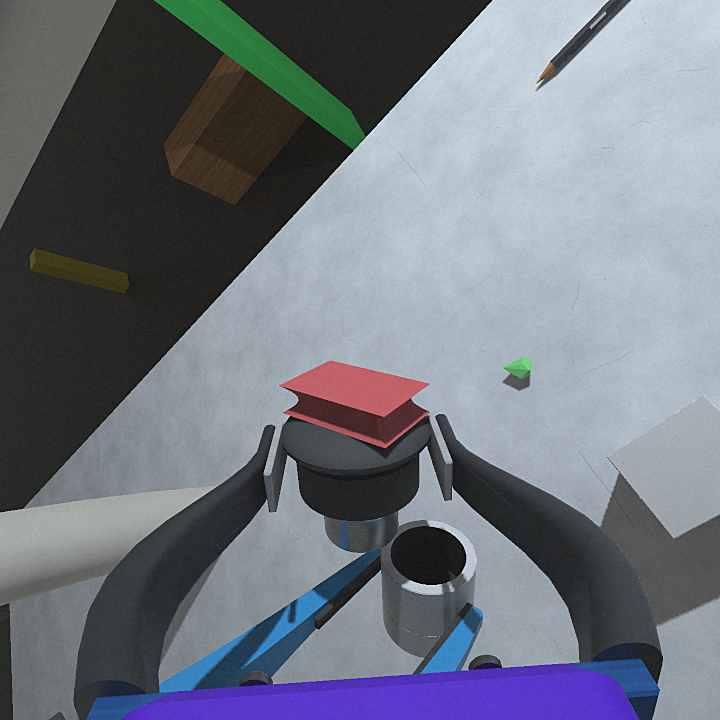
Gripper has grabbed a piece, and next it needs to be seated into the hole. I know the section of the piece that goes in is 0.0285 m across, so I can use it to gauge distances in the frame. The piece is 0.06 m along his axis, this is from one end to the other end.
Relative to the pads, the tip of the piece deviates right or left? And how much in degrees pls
0°
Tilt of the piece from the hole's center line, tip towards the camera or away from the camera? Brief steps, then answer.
If it were straight, the piece would be seen about 47° from end-on
It's seen about 50° from end-on
Its rear end leans 50 - 47 = 3° away from the camera, so its tip points towards the camera
Answer: Towards
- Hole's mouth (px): [428, 553]
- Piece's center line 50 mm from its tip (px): [355, 411]
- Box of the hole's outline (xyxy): [390, 526, 466, 585]
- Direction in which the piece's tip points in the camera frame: [0.05, 0.93, 0.36]
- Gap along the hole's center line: 13.2 mm
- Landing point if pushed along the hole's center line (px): [363, 552]
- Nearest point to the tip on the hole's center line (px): [428, 527]
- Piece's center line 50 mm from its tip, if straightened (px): [355, 415]
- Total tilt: 3°
